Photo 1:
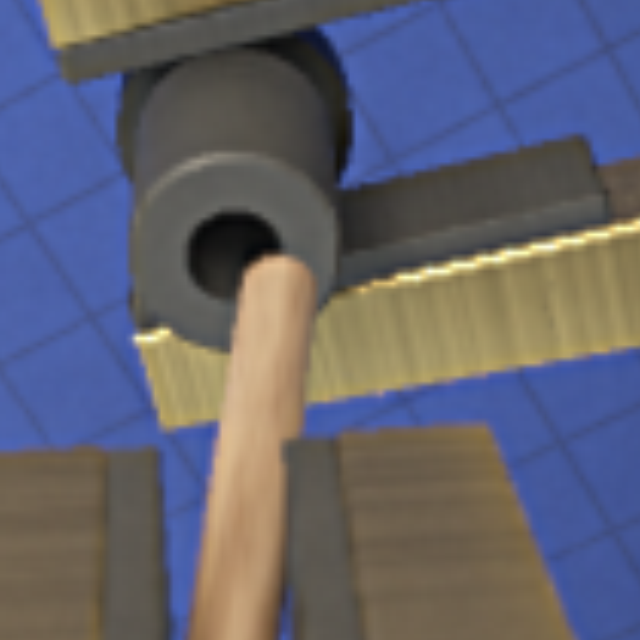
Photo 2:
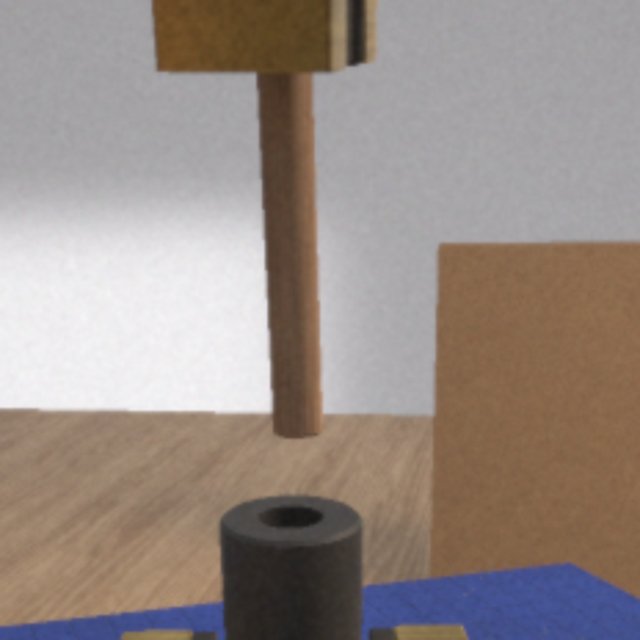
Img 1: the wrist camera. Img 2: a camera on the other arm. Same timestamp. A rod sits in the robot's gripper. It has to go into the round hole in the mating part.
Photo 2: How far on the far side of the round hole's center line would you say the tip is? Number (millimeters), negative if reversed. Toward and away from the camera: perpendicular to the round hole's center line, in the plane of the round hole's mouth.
-3

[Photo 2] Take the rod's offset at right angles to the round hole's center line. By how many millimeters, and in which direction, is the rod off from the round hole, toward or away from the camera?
3 mm toward the camera

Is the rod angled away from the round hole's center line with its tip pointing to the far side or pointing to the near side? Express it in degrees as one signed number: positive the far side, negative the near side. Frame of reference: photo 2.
-4.5

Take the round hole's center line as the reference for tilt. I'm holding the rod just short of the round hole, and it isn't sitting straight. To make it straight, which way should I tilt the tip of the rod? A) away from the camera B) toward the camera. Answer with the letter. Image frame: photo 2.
A

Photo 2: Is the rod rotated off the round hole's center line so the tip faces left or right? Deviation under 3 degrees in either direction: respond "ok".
ok

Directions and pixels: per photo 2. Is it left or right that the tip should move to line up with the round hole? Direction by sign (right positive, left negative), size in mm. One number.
-1

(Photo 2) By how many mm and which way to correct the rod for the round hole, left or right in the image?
1 mm left
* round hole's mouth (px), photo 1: [234, 256]
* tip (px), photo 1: [280, 289]
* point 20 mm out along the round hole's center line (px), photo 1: [234, 400]
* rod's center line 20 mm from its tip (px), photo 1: [257, 459]
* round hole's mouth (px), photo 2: [290, 517]
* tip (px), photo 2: [298, 434]
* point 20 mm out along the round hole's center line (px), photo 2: [285, 286]
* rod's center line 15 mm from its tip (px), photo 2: [291, 246]
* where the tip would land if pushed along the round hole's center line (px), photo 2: [299, 527]
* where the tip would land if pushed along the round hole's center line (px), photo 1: [278, 234]

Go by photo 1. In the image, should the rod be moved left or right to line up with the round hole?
Left

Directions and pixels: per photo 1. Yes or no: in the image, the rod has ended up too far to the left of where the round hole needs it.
No
